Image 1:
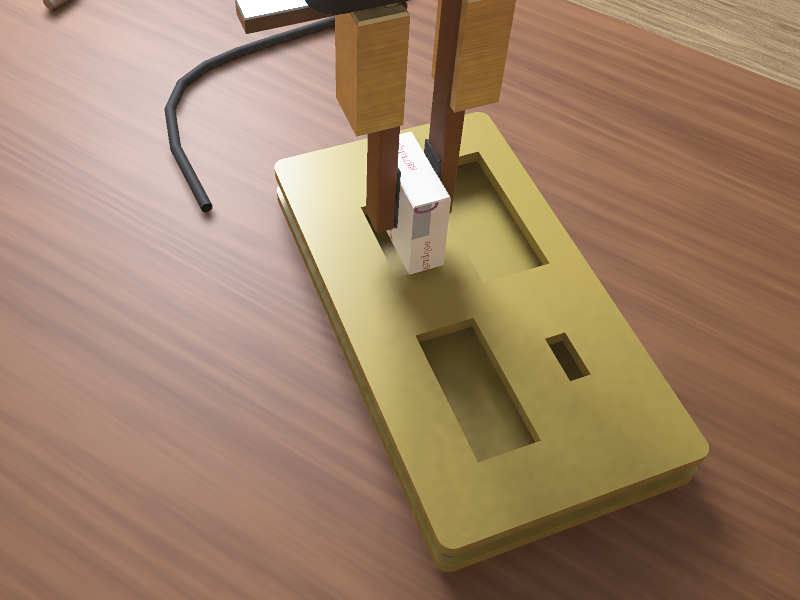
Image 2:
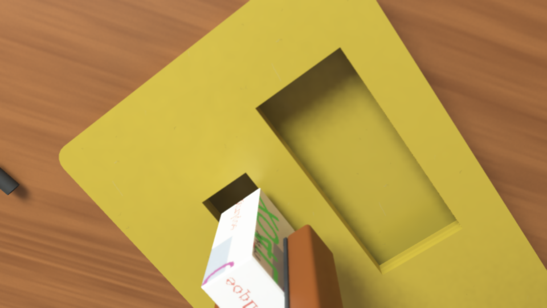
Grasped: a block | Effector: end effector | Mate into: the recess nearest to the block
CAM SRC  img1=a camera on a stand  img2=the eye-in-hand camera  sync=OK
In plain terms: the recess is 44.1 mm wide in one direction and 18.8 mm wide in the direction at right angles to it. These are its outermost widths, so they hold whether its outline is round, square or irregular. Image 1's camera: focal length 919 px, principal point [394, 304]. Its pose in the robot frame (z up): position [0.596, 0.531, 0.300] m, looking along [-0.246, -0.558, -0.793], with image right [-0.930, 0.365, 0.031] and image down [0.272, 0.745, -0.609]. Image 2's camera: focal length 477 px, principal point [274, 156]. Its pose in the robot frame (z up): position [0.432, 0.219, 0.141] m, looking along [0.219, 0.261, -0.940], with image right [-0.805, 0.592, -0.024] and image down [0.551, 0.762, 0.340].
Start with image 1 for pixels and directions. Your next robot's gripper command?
Shift the block 4.7 mm to the left and 3.0 mm away from the viewer. Then guide it straight in.

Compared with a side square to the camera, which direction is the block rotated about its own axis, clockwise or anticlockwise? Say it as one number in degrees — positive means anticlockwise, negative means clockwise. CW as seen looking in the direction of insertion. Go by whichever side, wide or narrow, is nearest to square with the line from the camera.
25
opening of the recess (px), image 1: [397, 236]
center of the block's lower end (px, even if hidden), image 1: [408, 236]
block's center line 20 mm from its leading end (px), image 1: [410, 205]
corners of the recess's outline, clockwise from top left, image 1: [360, 207], [398, 197], [436, 266], [396, 277]
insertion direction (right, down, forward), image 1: [-0.03, 0.61, 0.79]
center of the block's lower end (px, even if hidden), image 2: [278, 245]
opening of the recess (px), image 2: [263, 235]
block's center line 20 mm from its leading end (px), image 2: [276, 279]
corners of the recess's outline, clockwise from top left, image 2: [201, 202], [245, 172], [321, 266], [278, 292]
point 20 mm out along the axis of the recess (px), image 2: [260, 267]
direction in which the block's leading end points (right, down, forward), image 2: [0.02, -0.34, 0.94]
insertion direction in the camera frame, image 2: [0.02, -0.34, 0.94]
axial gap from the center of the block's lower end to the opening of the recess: 3.3 mm
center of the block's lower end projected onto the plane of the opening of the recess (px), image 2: [278, 240]
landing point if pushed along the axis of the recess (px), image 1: [407, 241]
